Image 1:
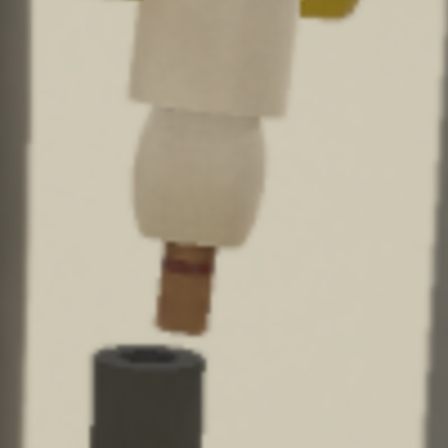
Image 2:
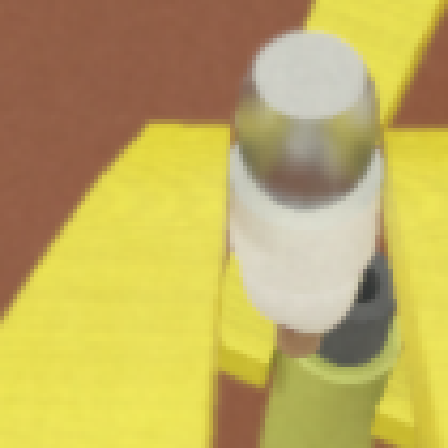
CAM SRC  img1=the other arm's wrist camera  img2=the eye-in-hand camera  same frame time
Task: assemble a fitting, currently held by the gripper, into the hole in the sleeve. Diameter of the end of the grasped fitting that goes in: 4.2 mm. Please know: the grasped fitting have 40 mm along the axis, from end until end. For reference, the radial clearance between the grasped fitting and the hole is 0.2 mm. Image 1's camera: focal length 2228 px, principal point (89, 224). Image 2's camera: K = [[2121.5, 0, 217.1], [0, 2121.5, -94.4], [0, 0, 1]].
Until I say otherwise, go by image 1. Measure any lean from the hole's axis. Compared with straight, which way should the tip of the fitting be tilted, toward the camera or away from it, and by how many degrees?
Away from the camera, 2°

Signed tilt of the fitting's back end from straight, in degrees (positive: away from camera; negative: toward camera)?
+2°

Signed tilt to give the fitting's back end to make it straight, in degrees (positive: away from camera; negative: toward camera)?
-2°

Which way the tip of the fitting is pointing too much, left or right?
It points too much to the left.

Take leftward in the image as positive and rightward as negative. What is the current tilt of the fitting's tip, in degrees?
5°

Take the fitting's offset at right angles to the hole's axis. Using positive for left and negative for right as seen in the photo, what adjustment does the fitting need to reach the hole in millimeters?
+2.4 mm

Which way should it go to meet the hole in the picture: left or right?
Left

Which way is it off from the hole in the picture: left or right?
Right

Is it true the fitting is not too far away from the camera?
No

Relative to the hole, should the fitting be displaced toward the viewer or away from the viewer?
Toward the viewer
